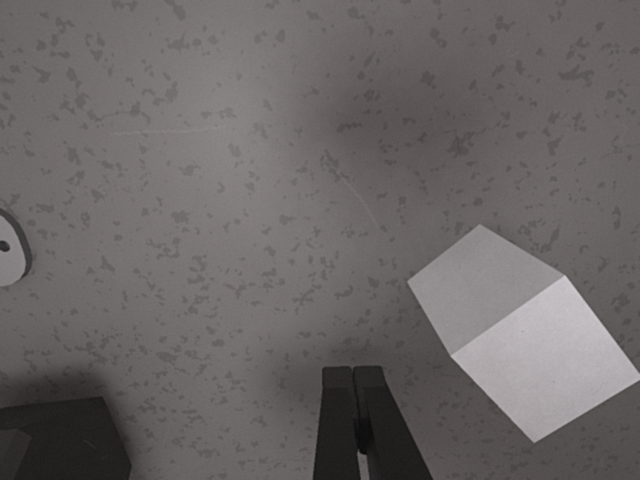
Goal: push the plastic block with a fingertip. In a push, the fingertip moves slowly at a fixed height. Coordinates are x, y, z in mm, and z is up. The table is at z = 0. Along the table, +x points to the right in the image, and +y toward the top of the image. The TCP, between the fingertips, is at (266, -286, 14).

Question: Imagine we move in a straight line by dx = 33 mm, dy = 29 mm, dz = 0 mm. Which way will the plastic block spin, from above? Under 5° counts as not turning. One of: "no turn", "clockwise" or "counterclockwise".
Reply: clockwise

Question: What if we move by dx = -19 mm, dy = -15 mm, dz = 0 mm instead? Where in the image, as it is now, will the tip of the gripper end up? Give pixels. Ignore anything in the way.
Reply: (295, 417)

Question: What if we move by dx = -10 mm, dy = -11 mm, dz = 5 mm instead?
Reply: (321, 421)
